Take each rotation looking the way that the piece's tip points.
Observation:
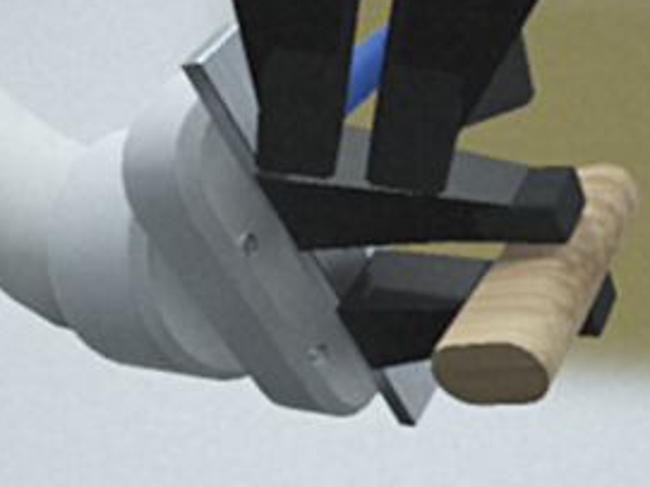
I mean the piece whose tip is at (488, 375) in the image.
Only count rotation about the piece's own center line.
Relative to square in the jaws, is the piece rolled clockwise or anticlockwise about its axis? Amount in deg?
Clockwise, 6.1°

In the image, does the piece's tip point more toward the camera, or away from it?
Toward

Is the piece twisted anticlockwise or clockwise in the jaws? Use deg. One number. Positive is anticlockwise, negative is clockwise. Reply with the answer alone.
-6.1
